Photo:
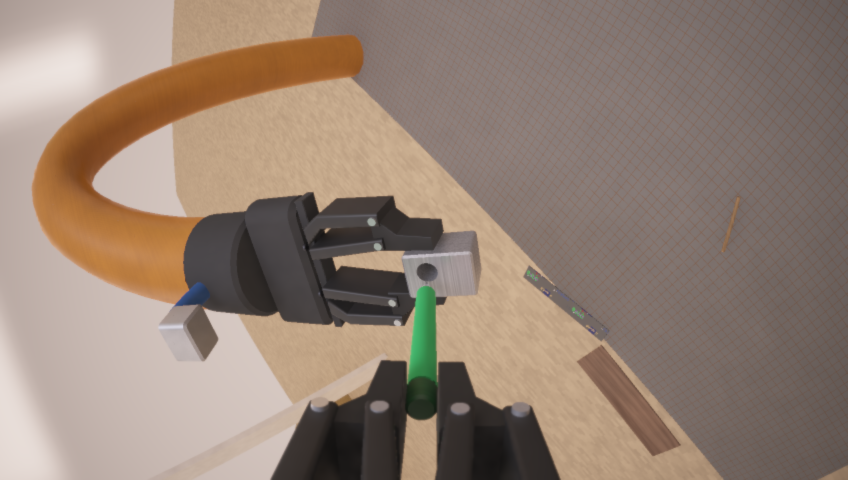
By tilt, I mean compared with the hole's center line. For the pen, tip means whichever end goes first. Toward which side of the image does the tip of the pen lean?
Left
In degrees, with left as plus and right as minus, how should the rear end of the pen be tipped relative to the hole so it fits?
+5°
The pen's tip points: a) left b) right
a
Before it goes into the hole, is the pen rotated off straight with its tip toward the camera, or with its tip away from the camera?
It's rotated with its tip away from the camera.
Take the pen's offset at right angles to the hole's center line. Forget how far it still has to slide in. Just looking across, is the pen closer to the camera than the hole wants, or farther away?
farther away
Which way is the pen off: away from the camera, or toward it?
away
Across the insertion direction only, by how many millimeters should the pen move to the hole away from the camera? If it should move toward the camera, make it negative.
-6.6 mm
